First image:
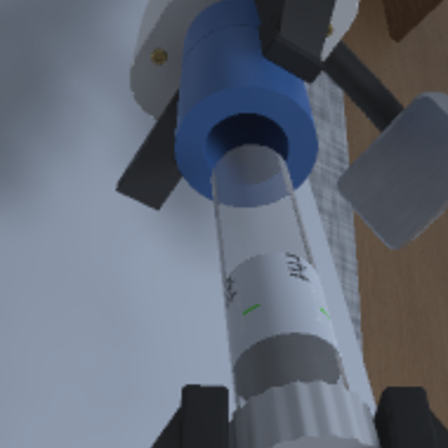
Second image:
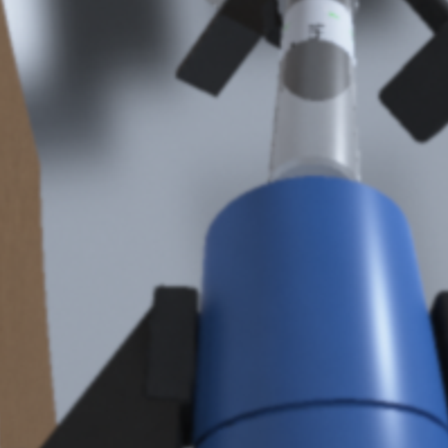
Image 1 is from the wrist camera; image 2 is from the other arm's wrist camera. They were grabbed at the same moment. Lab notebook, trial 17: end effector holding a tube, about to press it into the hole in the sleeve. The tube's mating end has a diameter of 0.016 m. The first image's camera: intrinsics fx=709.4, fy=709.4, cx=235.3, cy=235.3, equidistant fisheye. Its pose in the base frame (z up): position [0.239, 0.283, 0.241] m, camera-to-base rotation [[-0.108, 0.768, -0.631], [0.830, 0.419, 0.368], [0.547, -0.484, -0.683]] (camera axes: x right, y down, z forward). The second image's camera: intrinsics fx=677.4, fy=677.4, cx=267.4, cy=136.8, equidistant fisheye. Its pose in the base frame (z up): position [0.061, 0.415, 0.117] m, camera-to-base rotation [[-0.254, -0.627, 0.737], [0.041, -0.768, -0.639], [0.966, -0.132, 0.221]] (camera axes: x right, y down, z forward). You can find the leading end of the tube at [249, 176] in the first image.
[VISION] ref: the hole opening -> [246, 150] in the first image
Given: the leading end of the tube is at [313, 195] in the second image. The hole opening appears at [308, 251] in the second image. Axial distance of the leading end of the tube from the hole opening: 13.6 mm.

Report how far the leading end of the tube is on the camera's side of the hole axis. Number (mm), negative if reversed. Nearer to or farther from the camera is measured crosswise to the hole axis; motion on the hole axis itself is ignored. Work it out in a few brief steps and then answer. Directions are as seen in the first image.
The first image: tip at [249, 176], hole at [246, 150]
The second image: tip at [313, 195], hole at [308, 251]
Let g be the gap along the axis, d the offset away from the first image's camera, and s the offset to the right in the first image
s ≈ 0.2 mm
In the first image it looks 5.5 mm out along the axis: 0.53 g + 0.85 d = 5.5
In the second image it looks 9.5 mm out along the axis: 0.76 g + 0.46 d + 0.45 s = 9.5
Solving: g = 13.6 mm, d = -2.0 mm
Answer: 2.0

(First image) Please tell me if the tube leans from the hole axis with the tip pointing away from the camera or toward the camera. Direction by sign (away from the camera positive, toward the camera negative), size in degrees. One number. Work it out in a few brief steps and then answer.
Tip at [249, 176]
50 mm back along its center line: [282, 346]
If it were straight, that would be at [263, 361]
The difference has a component of 13.0 px toward the camera
At about 4.33 px/mm, that's 13.0 / 4.33 = 3.0 mm
Its tail end leans asin(3.0 / 50) = 3° that way, so its tip points away from the camera
Answer: 3

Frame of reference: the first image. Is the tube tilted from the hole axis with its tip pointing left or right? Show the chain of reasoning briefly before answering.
Tip at [249, 176]
50 mm back along its center line: [282, 346]
If it were straight, that would be at [263, 361]
The difference has a component of 19.9 px right
At about 6.59 px/mm, that's 19.9 / 6.59 = 3.0 mm
Its tail end leans asin(3.0 / 50) = 3° that way, so its tip points left
Answer: left

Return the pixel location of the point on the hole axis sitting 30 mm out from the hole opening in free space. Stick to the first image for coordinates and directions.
[252, 234]

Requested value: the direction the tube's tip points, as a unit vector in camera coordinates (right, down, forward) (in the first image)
[-0.08, -0.58, 0.81]

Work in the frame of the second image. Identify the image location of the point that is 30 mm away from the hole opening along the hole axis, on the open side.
[298, 129]

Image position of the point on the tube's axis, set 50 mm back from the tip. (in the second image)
[317, 39]

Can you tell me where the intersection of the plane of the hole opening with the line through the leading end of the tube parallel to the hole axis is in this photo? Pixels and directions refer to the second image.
[318, 256]

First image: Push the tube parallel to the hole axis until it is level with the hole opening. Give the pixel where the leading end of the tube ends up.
[247, 142]
